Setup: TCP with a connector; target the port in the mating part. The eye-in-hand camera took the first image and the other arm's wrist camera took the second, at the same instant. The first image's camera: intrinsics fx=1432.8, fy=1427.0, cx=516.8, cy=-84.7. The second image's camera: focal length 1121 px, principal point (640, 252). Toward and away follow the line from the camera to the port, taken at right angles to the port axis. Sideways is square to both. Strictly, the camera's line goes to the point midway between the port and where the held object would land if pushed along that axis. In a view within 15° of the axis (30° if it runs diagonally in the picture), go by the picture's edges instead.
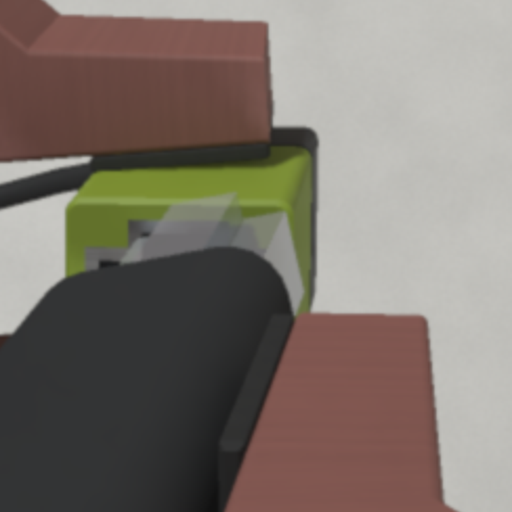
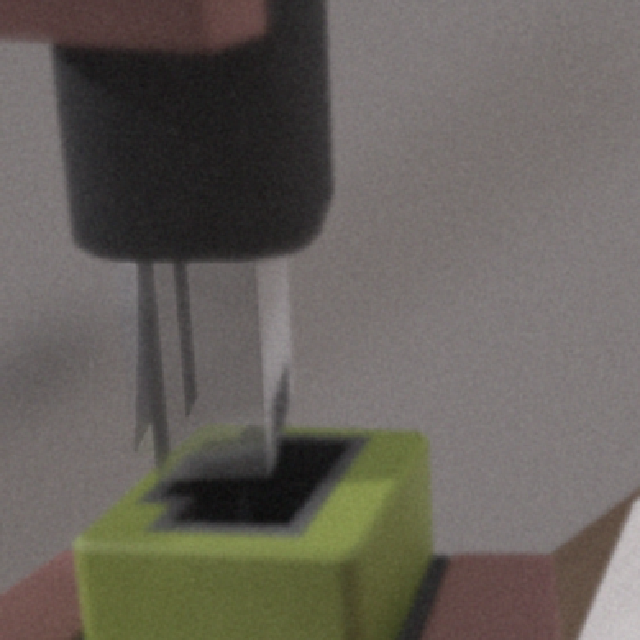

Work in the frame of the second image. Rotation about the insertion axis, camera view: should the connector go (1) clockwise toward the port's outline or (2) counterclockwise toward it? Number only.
1
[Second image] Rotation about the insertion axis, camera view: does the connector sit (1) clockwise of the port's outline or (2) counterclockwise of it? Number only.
2
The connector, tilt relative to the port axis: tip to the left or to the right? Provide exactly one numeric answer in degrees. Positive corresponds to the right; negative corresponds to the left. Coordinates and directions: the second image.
-1.0
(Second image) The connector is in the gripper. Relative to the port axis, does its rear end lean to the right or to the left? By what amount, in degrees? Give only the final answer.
right, 1.0°
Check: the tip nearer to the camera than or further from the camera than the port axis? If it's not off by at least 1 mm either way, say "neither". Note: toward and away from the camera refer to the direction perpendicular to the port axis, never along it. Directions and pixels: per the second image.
further
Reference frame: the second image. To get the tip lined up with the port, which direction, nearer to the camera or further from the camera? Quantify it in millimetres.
nearer, 5 mm
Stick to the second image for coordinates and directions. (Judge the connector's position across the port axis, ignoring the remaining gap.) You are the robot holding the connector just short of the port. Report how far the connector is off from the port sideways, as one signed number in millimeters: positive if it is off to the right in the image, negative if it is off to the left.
-2 mm
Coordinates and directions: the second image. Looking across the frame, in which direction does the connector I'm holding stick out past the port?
To the left.
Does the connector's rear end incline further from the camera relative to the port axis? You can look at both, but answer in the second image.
no
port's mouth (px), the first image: (178, 305)
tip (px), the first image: (221, 264)
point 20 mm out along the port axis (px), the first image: (121, 422)
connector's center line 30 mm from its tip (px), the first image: (108, 471)
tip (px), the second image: (231, 436)
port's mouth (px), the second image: (268, 479)
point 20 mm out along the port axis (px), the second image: (242, 170)
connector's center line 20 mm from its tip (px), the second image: (209, 143)
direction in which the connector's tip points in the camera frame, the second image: [-0.05, 0.95, 0.31]
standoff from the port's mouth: 1 mm
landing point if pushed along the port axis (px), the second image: (232, 454)
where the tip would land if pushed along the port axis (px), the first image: (223, 258)
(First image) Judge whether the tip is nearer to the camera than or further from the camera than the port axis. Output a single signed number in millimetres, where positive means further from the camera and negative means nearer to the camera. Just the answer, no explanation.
-5
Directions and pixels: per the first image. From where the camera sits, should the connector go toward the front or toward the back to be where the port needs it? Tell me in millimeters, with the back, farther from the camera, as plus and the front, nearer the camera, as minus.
+5 mm
